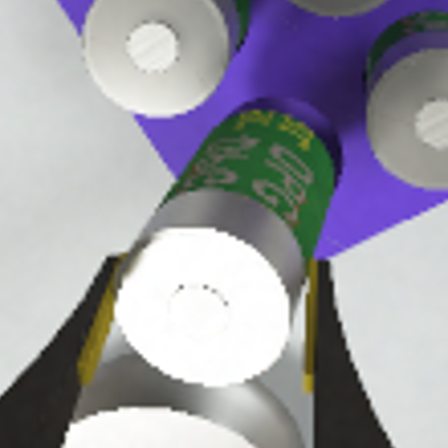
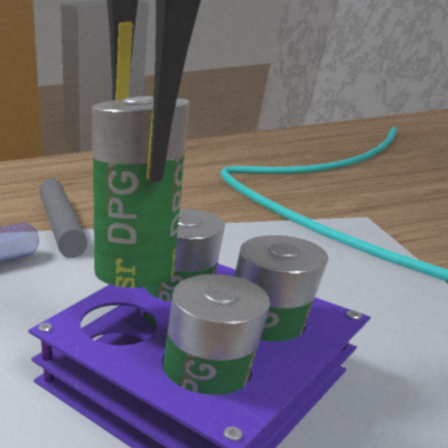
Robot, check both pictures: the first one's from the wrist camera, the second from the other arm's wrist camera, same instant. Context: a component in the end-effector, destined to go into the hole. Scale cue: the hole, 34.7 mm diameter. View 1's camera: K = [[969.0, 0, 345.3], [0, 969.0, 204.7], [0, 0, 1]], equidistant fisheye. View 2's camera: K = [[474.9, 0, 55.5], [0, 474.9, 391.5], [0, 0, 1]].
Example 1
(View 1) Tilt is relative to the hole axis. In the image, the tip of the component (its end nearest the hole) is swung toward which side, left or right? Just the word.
right
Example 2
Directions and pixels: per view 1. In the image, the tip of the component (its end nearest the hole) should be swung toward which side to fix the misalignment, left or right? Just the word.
left
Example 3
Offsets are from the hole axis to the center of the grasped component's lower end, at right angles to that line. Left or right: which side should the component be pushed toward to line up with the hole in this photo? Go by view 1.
right
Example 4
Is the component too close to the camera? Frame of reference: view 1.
Yes.
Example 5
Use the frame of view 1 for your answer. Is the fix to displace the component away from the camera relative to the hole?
Yes
